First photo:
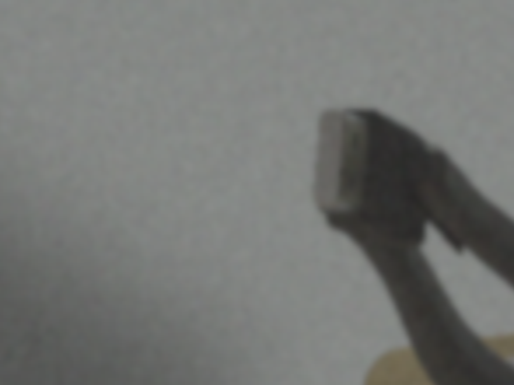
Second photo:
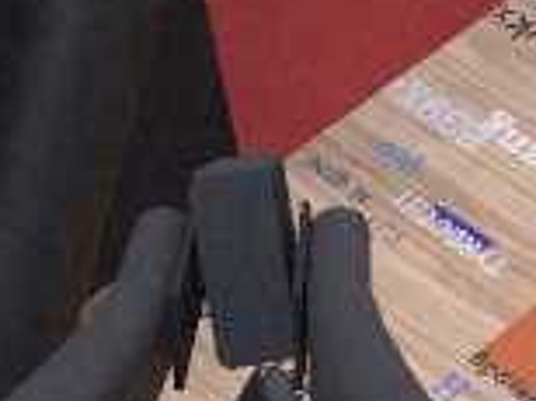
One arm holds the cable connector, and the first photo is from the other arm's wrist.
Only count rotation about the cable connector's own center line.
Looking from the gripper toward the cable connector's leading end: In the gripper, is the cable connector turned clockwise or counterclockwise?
counterclockwise
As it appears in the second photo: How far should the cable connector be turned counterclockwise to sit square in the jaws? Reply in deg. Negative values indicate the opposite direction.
-9
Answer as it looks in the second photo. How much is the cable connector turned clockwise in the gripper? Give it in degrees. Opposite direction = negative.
-9
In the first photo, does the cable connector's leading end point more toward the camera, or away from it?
toward
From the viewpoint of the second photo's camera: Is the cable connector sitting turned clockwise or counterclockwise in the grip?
counterclockwise
